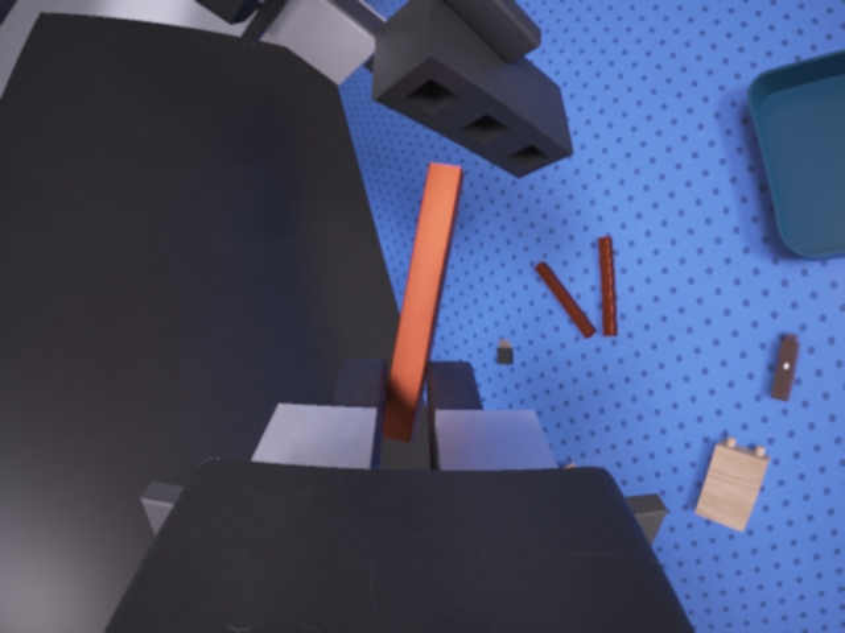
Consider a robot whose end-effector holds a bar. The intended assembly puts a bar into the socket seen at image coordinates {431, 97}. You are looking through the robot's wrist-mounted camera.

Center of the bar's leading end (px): (447, 169)
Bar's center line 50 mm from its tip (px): (417, 331)
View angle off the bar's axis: 75 degrees
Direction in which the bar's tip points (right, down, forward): [0.18, -0.98, -0.07]
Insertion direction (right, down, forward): [-0.01, -0.97, 0.24]
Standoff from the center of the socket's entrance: 13 mm
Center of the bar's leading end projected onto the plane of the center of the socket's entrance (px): (446, 135)

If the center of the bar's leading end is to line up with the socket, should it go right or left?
Left

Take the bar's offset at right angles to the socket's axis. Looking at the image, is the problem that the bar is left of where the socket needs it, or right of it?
It's right of it.

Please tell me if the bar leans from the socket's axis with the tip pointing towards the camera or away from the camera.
Towards

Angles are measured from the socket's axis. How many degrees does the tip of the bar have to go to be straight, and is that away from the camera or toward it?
18°, away from the camera

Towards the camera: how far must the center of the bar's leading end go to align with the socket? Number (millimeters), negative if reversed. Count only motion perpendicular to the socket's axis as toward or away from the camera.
19

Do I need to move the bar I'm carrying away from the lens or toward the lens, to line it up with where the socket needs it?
I need to move it toward the lens.

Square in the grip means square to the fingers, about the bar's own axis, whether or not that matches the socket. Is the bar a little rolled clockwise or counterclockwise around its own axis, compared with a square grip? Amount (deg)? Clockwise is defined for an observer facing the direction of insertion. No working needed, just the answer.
Counterclockwise, 12 degrees

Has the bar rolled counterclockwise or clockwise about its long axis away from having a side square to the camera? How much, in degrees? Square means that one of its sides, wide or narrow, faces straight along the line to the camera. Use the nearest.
Counterclockwise, 10 degrees

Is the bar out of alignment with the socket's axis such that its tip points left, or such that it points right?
Right
